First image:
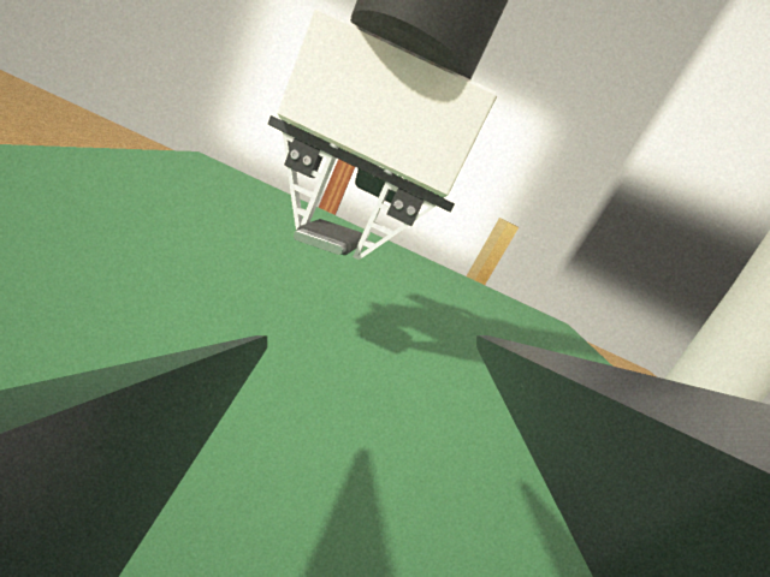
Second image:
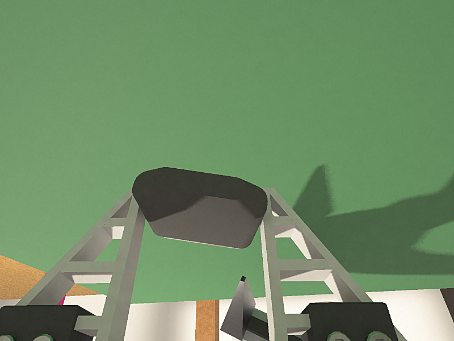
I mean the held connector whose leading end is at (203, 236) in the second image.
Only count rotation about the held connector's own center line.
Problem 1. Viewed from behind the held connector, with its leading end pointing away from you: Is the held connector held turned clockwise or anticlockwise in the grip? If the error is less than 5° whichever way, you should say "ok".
clockwise
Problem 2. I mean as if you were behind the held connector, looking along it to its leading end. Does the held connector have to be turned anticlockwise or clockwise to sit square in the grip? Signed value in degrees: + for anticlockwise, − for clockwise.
8.3
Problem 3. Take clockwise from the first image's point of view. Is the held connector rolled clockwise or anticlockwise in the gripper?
anticlockwise
